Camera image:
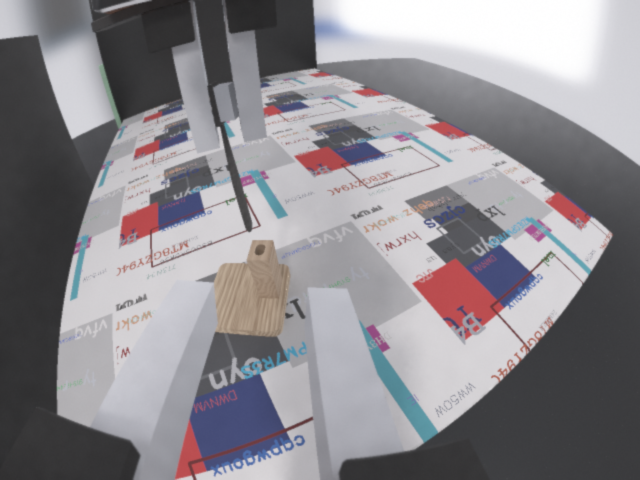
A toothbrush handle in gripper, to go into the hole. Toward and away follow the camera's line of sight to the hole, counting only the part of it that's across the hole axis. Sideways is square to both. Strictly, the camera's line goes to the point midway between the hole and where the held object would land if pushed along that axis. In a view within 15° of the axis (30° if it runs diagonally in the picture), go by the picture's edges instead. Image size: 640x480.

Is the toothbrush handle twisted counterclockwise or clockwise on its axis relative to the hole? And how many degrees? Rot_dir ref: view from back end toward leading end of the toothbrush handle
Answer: Can't tell exactly from this view: probably between 30 degrees clockwise and 2 degrees counterclockwise. I'd look again from closer, or from another side.
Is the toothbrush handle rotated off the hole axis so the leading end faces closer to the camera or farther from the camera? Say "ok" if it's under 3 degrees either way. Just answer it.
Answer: ok
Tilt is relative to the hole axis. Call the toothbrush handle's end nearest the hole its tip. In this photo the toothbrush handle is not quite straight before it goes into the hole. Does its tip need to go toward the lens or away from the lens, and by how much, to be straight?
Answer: Away from the lens, 2°
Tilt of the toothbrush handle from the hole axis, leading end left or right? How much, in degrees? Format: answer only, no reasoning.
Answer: right, 1 degree
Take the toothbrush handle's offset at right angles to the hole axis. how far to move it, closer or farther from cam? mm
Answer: farther, 5 mm
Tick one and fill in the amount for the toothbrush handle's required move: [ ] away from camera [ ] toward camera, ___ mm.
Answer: Away from camera, 5 mm
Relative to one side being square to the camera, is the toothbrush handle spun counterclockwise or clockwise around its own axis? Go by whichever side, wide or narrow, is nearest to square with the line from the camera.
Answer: clockwise
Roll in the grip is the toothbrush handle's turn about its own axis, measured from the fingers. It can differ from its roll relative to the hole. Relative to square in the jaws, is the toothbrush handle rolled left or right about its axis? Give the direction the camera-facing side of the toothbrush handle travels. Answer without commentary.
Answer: left
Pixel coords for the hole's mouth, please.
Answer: (260, 249)
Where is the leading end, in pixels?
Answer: (250, 230)
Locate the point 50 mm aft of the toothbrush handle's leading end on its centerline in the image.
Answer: (233, 172)
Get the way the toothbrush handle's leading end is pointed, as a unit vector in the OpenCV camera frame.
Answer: [0.07, 0.73, 0.68]
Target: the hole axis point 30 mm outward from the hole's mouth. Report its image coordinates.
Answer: (252, 222)
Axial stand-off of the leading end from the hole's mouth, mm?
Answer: 27 mm
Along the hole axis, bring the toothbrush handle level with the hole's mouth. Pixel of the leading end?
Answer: (257, 254)
